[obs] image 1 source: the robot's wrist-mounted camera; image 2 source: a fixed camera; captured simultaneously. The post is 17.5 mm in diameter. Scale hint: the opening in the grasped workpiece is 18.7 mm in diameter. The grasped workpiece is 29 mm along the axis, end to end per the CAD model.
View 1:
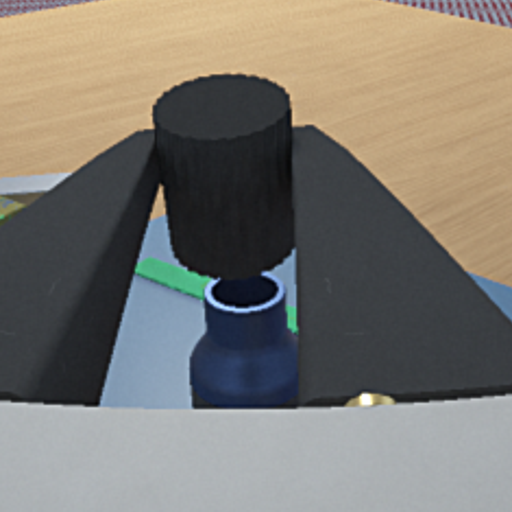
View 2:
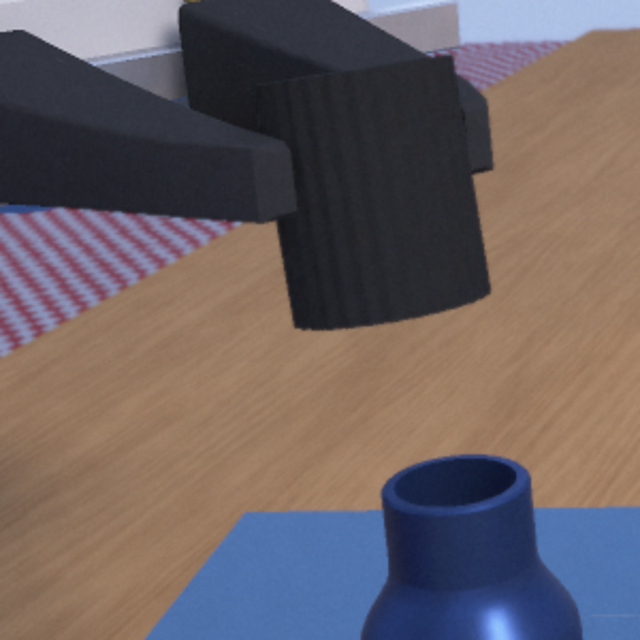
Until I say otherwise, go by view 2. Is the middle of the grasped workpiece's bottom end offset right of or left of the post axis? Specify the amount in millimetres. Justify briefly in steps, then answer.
Leading end at (393, 308), post at (455, 481)
Gap along the axis ≈ 18.5 mm
Pushed straight on, it lands at (408, 453)
Its miss has a component of 43.5 px left
Scale that way ≈ 8.45 px/mm
Offset = 43.5 / 8.45 = 5.1 mm
=> Left, 5.1 mm
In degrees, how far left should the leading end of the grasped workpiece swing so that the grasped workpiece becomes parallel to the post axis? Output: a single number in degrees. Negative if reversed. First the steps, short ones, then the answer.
Leading end at (393, 308)
20 mm back along its center line: (365, 143)
If it were straight, that would be at (375, 145)
The difference has a component of 10.2 px left
At about 8.52 px/mm, that's 10.2 / 8.52 = 1.2 mm
Its tail end leans asin(1.2 / 20) = 3° that way, so its leading end points right
=> 3
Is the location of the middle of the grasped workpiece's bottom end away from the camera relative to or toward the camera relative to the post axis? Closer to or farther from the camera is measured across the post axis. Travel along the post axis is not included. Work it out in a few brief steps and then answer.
View 2: leading end at (393, 308), post at (455, 481)
View 1: leading end at (234, 239), post at (244, 290)
Let g be the gap along the axis, d the offset away from view 2's camera, and s the offset to the right in view 2
s ≈ -5.1 mm
In view 2 it looks 21.2 mm out along the axis: 0.93 g + 0.38 d = 21.2
In view 1 it looks 9.6 mm out along the axis: 0.85 g - 0.44 d + 0.28 s = 9.6
Solving: g = 18.5 mm, d = 10.6 mm
=> Away
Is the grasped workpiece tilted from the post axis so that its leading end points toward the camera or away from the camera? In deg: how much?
Toward, 9 degrees
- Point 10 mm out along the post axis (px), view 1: (242, 248)
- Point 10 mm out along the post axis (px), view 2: (447, 400)
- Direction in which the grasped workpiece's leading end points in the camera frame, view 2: [0.16, 0.99, 0.06]
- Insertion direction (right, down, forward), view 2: [0.08, 0.97, 0.21]
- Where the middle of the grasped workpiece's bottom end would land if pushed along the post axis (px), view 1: (238, 321)
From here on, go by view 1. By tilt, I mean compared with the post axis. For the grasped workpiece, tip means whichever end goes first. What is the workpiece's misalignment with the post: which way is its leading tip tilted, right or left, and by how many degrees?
Right, 2 degrees
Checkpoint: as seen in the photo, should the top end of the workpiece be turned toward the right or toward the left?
right
